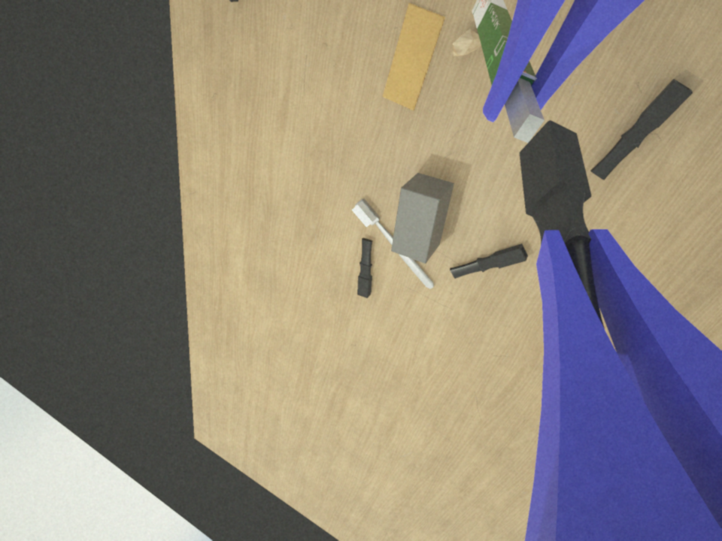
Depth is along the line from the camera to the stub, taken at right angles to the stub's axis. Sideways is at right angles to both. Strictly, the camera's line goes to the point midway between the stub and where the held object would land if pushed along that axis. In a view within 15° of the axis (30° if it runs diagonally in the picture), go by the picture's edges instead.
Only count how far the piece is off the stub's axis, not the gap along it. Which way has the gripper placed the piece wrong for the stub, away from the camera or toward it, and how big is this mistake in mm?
Toward the camera, 2 mm.
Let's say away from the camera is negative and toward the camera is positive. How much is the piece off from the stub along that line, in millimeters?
+2 mm
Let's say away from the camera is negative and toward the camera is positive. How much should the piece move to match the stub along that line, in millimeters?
-2 mm
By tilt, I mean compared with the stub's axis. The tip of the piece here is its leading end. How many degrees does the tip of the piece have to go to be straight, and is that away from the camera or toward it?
4°, away from the camera
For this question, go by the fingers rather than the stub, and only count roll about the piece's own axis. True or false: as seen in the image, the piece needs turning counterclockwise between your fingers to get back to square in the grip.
True
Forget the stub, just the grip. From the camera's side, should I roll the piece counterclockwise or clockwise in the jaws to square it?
counterclockwise
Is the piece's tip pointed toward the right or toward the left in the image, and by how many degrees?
Toward the right, 6°
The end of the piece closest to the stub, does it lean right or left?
It leans right.
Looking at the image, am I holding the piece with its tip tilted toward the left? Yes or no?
No
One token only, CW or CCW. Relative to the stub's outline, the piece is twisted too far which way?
CW
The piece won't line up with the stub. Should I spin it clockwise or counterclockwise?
Spin it 3° counterclockwise.
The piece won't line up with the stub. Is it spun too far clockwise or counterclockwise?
It's spun 3° too far clockwise.
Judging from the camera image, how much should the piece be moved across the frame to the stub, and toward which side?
3 mm toward the left
